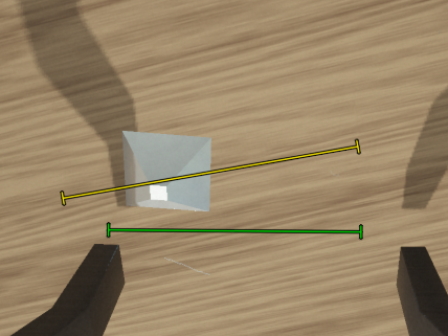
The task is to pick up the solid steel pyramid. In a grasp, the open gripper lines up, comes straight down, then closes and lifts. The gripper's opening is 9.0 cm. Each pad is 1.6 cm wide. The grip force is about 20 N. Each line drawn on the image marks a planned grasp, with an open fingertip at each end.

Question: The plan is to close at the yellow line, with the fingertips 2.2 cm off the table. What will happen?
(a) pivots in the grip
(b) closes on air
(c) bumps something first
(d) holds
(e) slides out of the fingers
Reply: b
